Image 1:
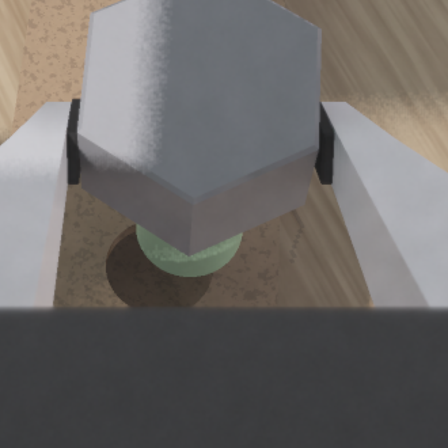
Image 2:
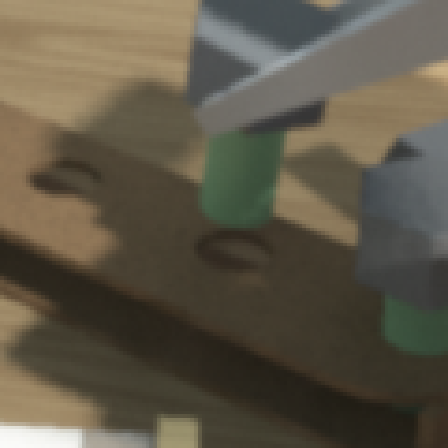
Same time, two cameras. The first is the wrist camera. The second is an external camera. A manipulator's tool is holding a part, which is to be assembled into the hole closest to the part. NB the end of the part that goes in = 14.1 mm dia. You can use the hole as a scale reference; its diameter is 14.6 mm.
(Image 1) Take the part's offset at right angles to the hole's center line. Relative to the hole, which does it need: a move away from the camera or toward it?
toward
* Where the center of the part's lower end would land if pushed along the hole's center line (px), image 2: [234, 239]
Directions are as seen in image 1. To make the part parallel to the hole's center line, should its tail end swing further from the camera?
Yes
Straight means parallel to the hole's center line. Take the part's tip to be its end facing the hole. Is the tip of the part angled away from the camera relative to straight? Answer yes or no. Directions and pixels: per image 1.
yes
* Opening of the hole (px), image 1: [159, 266]
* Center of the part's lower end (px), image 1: [189, 226]
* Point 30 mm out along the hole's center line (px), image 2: [242, 111]
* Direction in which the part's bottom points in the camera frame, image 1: [0.00, 0.46, 0.89]
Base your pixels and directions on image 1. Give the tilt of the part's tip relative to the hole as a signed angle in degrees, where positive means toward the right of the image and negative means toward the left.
+2°
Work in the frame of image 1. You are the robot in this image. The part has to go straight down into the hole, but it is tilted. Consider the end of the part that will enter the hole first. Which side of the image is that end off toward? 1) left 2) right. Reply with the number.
2
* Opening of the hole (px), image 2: [233, 250]
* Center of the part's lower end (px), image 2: [236, 205]
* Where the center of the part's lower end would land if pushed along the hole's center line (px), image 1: [185, 254]
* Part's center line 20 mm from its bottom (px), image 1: [194, 162]
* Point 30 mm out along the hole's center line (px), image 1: [174, 146]
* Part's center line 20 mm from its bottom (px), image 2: [250, 119]
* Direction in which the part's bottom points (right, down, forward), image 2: [-0.08, 0.88, 0.47]
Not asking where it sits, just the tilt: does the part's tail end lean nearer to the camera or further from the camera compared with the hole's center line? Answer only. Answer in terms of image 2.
Nearer
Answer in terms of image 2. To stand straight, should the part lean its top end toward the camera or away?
away
